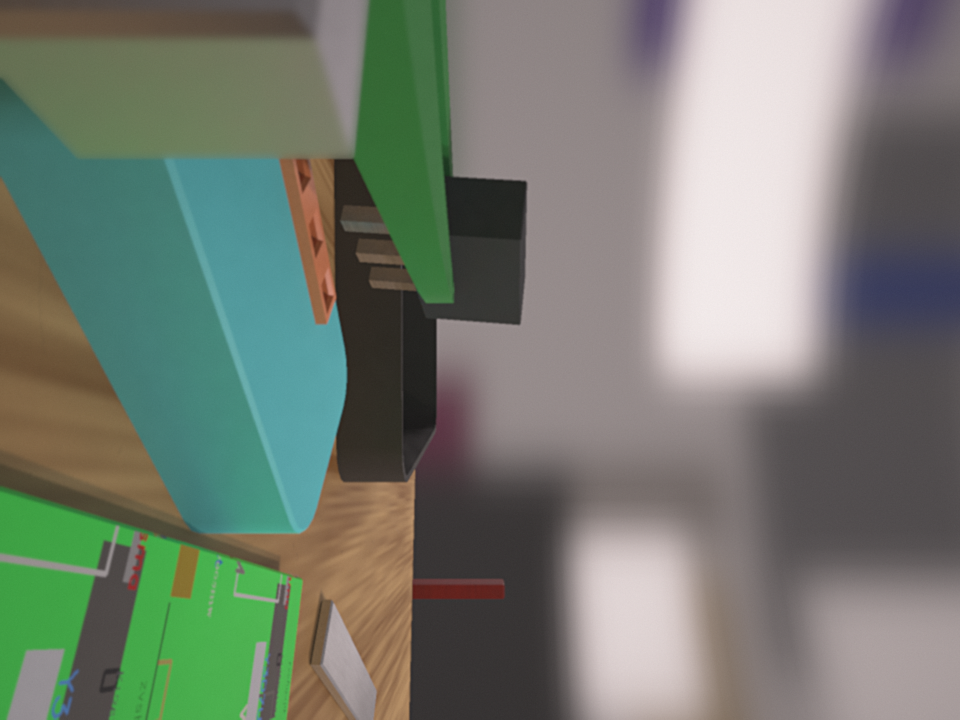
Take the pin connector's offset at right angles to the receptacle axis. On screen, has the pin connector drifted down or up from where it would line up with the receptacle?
Down

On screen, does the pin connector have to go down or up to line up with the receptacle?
Up

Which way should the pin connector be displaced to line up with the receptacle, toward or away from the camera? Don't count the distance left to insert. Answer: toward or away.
toward

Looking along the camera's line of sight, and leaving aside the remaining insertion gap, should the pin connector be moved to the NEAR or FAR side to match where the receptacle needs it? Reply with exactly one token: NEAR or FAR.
NEAR

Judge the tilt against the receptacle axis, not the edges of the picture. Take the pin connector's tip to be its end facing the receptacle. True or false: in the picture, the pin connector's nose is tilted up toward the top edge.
True

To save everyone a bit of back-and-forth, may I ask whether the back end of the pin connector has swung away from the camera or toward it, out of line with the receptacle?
Toward

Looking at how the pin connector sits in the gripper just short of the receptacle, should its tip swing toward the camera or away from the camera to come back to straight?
Its tip should swing 6° toward the camera.

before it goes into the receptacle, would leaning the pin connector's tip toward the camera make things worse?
no
